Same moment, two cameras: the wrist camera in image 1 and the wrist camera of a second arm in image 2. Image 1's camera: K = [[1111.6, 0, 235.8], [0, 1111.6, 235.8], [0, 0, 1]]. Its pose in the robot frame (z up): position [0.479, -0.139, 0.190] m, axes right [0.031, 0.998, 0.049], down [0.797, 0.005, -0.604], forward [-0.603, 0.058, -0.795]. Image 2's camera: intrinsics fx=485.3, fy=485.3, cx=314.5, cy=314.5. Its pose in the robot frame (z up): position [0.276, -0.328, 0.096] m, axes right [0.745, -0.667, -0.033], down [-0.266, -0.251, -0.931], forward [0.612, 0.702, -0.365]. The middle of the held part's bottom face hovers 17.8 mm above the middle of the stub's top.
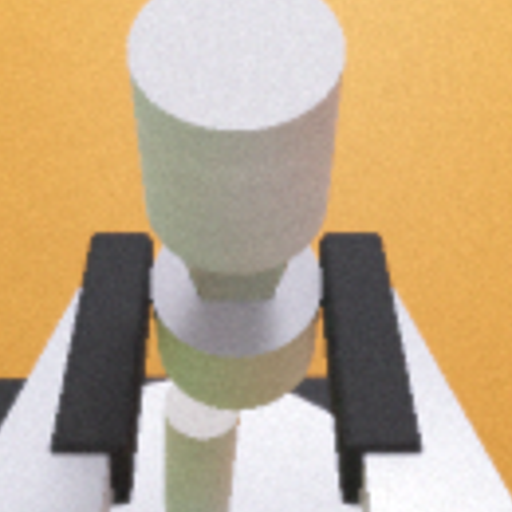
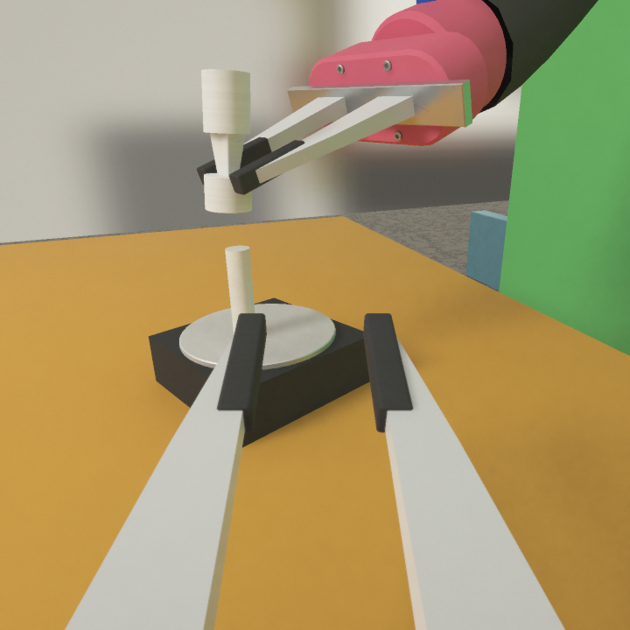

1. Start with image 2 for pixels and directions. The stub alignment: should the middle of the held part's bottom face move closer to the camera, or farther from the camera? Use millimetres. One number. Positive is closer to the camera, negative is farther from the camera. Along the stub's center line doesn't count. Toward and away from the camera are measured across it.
3

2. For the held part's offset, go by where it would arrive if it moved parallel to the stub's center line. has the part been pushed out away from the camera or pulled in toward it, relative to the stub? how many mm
pushed out away from the camera, 3 mm

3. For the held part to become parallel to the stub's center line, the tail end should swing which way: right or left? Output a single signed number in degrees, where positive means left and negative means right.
4

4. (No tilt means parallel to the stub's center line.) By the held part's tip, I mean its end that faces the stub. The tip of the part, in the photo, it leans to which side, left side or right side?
left

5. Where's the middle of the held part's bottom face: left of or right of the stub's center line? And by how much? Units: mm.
2 mm left

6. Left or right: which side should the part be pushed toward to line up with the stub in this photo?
right
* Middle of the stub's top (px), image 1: (202,403)
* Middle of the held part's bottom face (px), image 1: (236,339)
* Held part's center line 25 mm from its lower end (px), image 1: (236,238)
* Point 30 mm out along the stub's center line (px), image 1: (208,289)
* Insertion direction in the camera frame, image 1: [-0.05, 0.60, 0.80]
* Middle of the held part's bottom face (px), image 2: (228,209)
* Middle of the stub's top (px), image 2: (237,248)
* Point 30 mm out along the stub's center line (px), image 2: (231,183)
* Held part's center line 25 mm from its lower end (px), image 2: (227,153)
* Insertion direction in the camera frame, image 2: [0.03, 0.93, 0.36]
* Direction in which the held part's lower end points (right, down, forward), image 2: [-0.04, 0.93, 0.36]
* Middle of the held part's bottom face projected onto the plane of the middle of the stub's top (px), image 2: (232,247)
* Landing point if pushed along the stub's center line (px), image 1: (230,402)
